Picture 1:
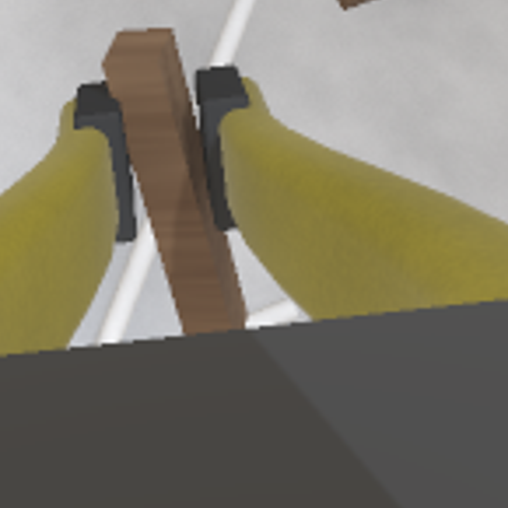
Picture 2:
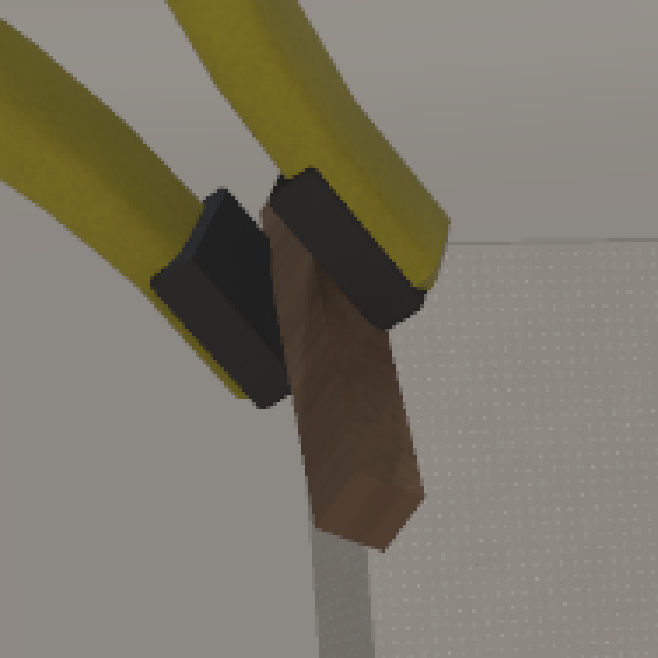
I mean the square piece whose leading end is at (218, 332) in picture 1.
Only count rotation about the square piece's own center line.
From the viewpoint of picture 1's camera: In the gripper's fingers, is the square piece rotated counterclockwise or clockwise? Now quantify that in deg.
clockwise, 19 degrees
